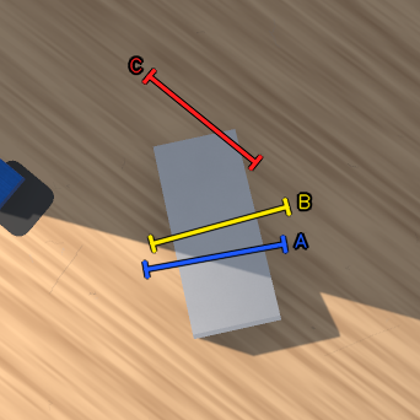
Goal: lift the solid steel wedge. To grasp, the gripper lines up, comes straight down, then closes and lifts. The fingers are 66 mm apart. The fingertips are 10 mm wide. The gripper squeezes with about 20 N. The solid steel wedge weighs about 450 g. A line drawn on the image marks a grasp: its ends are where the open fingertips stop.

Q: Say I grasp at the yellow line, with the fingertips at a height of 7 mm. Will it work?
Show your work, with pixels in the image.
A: Open fingertips: (152, 243) and (287, 206)
Way in: clear.
The fingers overlap it by 9 mm from their tips.
Width at the pads: 40 mm
Once gripped, the pads press on it about 5° from head-on.
Weight: about 450 g
Center of mass: (220, 257), 14 mm horizontally from the middle of where it's gripped
The pads can hold that.
Answer: Yes.
